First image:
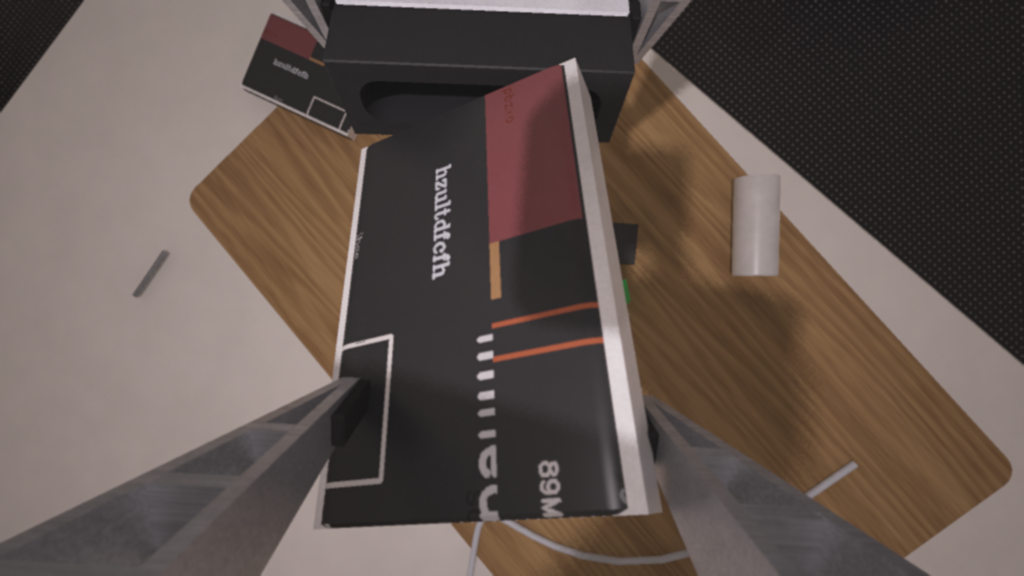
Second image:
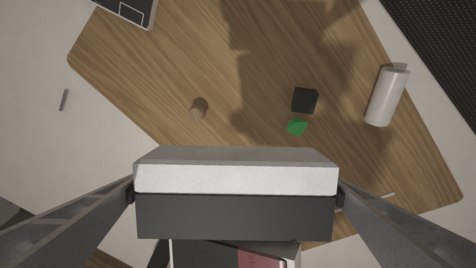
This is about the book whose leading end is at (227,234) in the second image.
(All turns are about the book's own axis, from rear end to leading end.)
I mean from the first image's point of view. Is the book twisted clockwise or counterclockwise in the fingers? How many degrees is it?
counterclockwise, 28°
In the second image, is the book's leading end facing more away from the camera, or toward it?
toward
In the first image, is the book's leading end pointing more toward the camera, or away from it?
away
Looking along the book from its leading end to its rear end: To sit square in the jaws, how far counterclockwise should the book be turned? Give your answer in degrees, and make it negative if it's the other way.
28
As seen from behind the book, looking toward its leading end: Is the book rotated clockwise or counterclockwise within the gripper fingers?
counterclockwise
